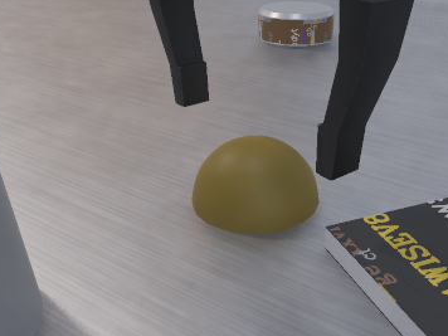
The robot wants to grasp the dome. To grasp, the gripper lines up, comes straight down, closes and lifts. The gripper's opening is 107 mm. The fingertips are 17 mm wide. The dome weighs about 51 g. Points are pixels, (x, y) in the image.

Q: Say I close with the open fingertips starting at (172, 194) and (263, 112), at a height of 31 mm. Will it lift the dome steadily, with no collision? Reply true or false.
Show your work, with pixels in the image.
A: Way in: clear.
The fingers overlap it by 3 mm from their tips.
They meet a corner or a slope.
That's too steep for friction to hold.
Answer: false
